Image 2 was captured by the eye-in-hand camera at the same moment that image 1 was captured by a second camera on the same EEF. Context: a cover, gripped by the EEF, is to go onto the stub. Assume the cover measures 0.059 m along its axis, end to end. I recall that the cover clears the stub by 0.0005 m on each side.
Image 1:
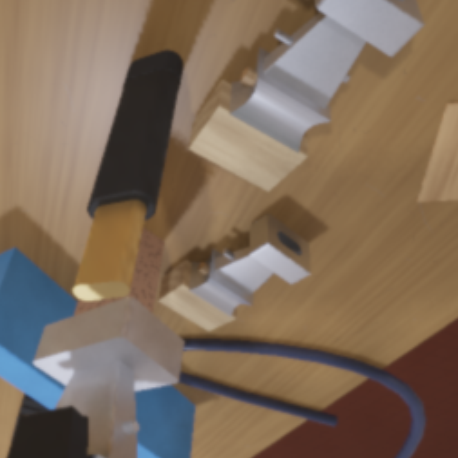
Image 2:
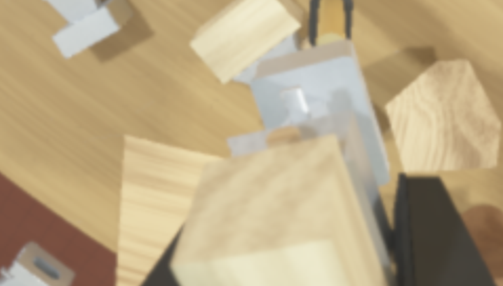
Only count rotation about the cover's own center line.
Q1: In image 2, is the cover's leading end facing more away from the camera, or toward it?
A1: away
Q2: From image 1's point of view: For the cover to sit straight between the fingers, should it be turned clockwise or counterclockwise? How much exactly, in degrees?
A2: clockwise, 19°
